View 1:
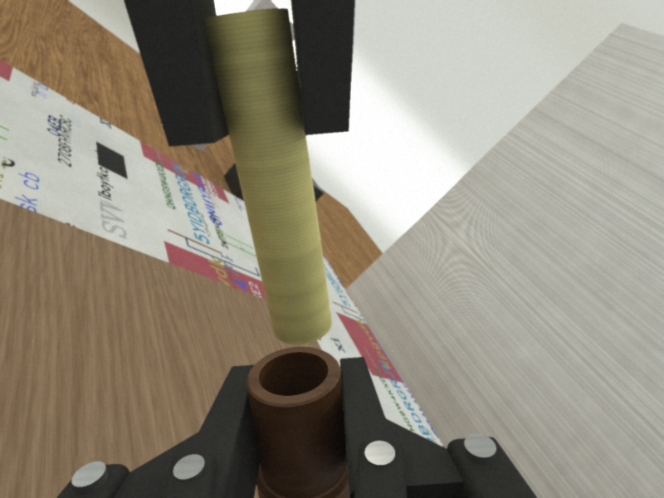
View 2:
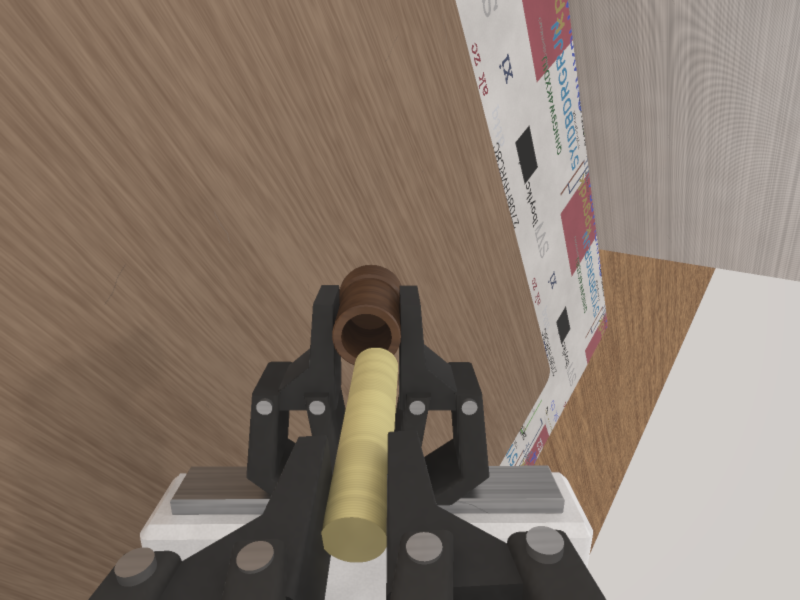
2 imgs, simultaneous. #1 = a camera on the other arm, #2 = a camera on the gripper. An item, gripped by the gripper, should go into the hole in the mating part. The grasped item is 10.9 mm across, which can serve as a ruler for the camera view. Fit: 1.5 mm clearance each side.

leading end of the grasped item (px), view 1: (302, 324)
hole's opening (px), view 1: (293, 372)
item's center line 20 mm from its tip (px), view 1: (284, 225)
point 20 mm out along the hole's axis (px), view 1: (282, 280)
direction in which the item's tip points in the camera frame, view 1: [0.11, 0.88, 0.46]
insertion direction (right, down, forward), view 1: [0.07, 0.94, 0.35]
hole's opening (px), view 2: (366, 337)
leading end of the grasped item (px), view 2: (376, 366)
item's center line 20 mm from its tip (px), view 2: (369, 418)
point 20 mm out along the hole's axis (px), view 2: (362, 371)
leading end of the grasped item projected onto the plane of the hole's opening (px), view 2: (377, 346)
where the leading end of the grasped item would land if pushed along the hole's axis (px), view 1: (308, 379)
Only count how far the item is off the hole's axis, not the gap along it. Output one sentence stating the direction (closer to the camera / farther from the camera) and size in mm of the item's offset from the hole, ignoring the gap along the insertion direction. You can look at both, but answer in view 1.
The item is 2.9 mm closer to the camera.
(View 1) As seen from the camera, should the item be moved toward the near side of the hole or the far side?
far
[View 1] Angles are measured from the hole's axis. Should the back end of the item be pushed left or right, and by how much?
Right, 3.4°
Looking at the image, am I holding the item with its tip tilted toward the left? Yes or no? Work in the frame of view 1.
No
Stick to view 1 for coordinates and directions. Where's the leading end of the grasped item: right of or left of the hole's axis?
right
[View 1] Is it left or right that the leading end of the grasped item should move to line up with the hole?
left
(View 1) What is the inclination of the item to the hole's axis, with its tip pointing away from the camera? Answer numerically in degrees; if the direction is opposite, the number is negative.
6.8
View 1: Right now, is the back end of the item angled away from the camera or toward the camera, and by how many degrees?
Toward the camera, 6.8 degrees
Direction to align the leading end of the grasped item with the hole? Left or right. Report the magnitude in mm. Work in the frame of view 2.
3.3 mm left
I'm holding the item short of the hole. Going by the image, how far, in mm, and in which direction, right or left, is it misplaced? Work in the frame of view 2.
3.3 mm, right
